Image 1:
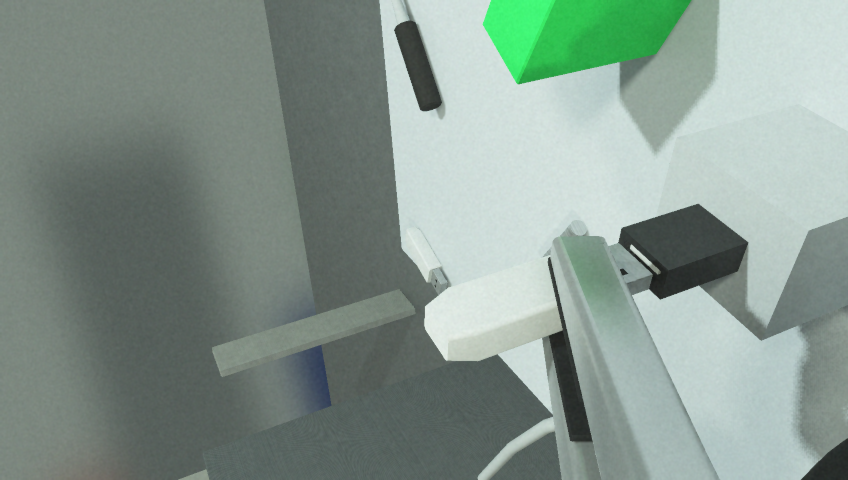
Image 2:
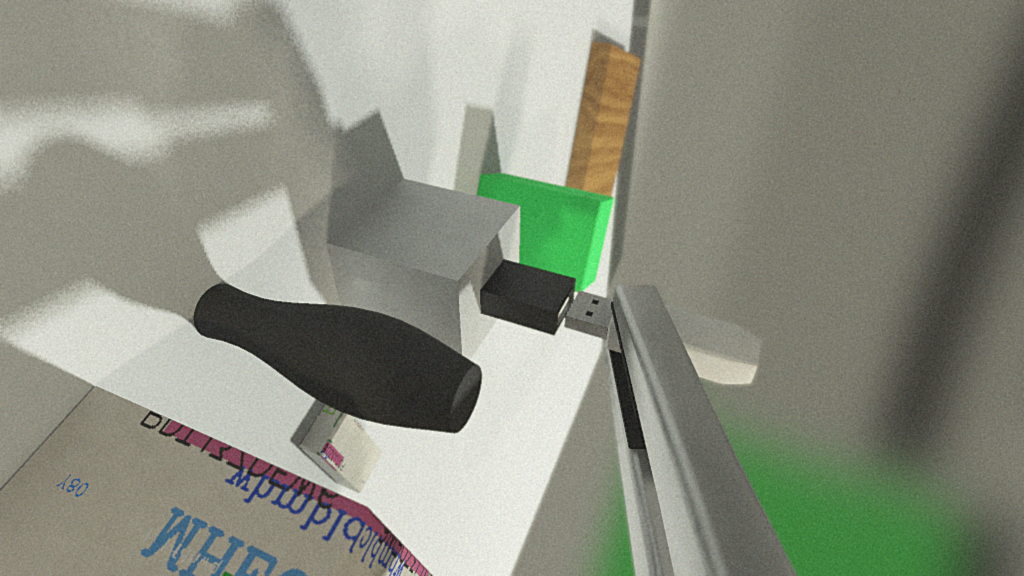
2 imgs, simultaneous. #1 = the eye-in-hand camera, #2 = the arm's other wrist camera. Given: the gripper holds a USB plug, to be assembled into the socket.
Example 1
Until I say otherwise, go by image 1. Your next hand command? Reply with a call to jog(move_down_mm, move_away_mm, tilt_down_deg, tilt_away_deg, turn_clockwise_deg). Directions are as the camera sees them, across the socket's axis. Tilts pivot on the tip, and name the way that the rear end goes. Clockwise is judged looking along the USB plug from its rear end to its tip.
jog(0.0, 0.0, 0, 0, 0)
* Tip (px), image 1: (633, 265)
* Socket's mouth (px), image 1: (640, 263)
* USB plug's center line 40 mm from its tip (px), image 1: (474, 320)
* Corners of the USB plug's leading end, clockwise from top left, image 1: (618, 241), (653, 274), (649, 289), (615, 257)
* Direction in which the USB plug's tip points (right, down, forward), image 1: [0.90, -0.26, 0.34]
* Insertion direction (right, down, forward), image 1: [0.90, -0.26, 0.34]
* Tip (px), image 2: (571, 308)
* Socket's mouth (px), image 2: (565, 306)
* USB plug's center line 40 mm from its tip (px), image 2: (720, 351)
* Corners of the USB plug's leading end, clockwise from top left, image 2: (579, 289), (578, 301), (563, 327), (564, 315)
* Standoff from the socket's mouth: 1.8 mm
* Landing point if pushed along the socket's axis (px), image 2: (565, 306)
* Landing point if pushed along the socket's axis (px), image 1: (640, 263)
